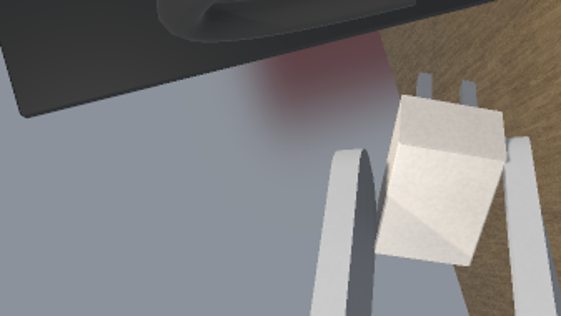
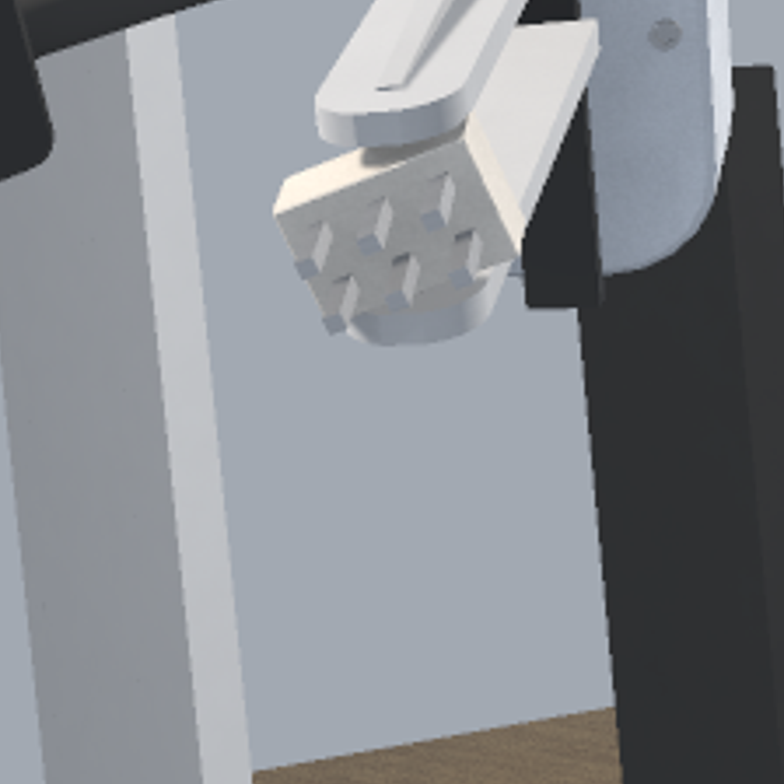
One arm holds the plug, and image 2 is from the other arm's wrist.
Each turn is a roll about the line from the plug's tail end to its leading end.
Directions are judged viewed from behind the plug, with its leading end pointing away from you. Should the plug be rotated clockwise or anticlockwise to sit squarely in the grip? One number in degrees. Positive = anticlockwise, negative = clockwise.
17

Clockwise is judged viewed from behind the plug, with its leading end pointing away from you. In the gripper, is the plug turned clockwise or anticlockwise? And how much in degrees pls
17 degrees clockwise

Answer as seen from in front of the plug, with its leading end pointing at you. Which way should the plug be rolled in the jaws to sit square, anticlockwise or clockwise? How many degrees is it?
17 degrees clockwise

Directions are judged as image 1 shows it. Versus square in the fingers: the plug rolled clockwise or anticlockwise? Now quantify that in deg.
17 degrees clockwise
